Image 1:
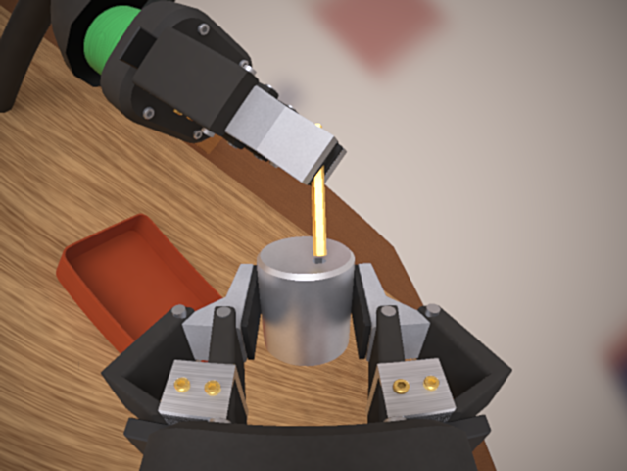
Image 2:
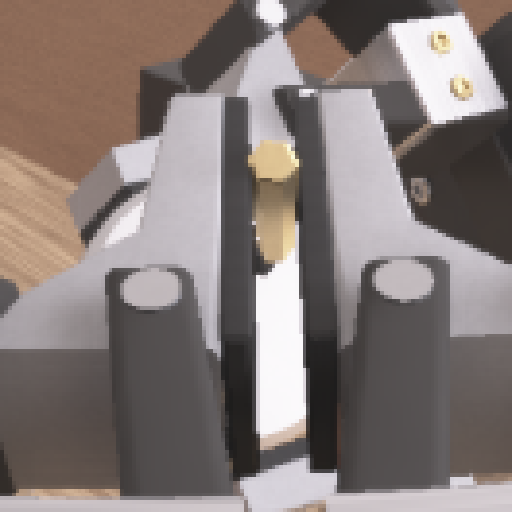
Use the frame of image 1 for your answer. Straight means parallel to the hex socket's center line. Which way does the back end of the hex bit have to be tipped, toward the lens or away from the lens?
Toward the lens
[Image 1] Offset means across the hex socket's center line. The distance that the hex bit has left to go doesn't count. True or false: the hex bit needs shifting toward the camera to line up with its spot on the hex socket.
False
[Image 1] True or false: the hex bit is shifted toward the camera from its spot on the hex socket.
True
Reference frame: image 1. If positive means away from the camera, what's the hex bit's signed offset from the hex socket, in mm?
-1.7 mm
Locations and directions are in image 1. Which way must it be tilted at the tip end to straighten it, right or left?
left
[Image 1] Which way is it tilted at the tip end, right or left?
right
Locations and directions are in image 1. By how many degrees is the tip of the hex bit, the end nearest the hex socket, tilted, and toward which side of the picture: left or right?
2° to the right
